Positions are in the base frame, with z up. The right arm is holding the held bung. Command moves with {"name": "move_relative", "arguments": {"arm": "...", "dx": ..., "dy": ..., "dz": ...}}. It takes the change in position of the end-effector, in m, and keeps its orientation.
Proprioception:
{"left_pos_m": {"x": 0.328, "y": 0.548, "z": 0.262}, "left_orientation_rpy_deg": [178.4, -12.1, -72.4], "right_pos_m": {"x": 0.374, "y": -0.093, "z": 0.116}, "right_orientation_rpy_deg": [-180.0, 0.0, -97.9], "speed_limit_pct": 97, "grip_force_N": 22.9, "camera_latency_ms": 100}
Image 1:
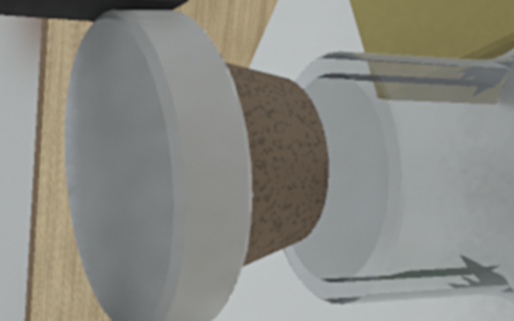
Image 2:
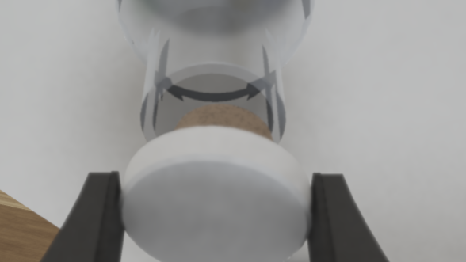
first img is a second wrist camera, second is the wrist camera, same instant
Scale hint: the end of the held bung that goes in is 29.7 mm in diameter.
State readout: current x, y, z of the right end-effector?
{"x": 0.374, "y": -0.093, "z": 0.116}
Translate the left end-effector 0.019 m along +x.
{"name": "move_relative", "arguments": {"arm": "left", "dx": 0.019, "dy": 0.000, "dz": 0.000}}
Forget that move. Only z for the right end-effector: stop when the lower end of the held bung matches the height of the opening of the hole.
{"name": "move_relative", "arguments": {"arm": "right", "dx": 0.000, "dy": 0.000, "dz": -0.007}}
